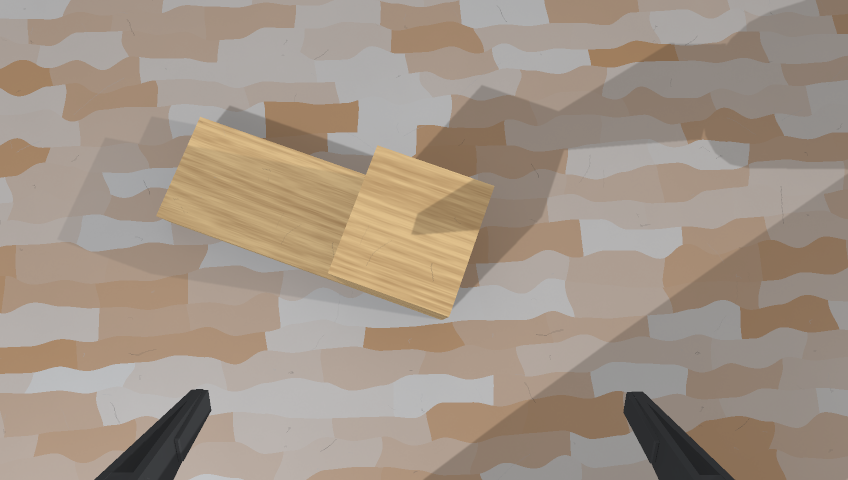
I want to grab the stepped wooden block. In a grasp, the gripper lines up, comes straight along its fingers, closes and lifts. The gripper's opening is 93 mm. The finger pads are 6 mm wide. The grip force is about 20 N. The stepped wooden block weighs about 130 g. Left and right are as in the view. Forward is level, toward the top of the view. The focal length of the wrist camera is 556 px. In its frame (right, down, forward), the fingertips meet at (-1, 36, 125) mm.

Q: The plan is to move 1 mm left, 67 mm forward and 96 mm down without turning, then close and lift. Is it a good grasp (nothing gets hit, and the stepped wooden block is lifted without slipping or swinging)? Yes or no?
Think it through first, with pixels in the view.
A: Open fingertips: (302, 203) and (527, 205)
Their height above the table: 36 mm
Way in: clear.
The fingers overlap it by 35 mm from their tips.
Width at the pads: 55 mm
Once gripped, the pads press on it head-on.
Weight: about 130 g
Center of mass: (367, 229)
The pads can hold that.
Answer: Yes
